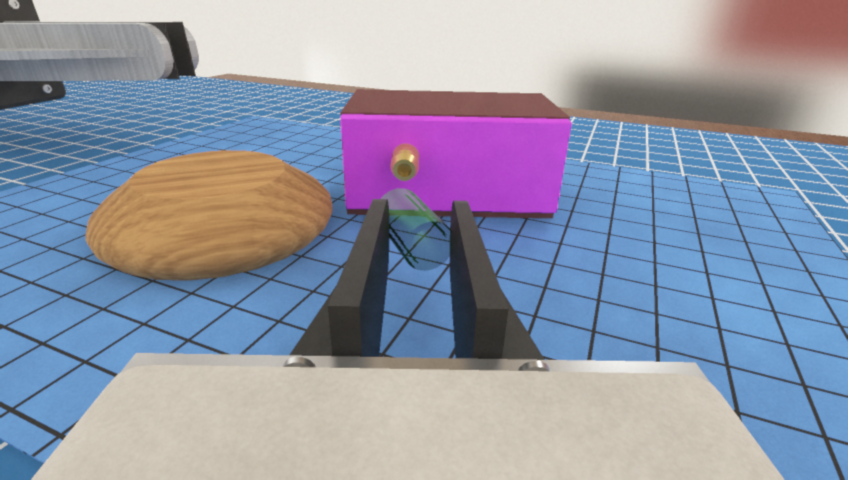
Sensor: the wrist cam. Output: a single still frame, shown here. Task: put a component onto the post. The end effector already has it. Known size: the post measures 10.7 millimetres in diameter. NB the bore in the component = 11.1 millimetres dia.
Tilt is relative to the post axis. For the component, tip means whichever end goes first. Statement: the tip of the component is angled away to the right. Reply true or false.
false
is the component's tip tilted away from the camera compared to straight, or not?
yes
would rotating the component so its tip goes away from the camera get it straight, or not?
no
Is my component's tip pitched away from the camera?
Yes.
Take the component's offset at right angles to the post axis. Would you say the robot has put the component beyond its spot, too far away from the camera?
Yes
